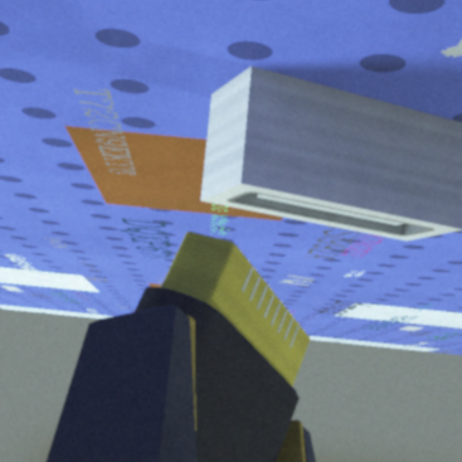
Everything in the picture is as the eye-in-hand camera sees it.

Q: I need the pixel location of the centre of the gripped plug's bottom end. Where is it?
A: (254, 289)

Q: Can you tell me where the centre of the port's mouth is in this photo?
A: (332, 215)

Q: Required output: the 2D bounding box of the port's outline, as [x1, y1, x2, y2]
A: [228, 192, 433, 235]

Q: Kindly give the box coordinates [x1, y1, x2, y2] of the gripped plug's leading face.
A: [184, 229, 312, 339]

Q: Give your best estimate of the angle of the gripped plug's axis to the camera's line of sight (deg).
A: 74

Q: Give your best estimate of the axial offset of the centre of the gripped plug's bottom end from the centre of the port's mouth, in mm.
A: 15.6

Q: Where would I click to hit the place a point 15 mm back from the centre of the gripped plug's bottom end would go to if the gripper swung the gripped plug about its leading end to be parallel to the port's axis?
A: (245, 395)

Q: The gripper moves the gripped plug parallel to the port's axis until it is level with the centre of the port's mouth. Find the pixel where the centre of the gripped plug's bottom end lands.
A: (262, 187)

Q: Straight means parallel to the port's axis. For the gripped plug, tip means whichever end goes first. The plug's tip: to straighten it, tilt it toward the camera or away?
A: Toward, by 10°.

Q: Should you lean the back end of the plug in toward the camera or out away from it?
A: away

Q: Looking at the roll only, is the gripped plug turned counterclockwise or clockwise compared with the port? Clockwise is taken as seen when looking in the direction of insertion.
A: Clockwise

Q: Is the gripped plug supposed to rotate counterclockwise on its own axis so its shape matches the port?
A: Yes

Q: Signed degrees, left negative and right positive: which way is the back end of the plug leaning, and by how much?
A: -17°

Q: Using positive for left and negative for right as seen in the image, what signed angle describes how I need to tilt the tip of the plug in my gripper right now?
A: 17°

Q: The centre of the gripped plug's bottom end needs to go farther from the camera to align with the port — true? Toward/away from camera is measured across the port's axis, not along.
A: Yes
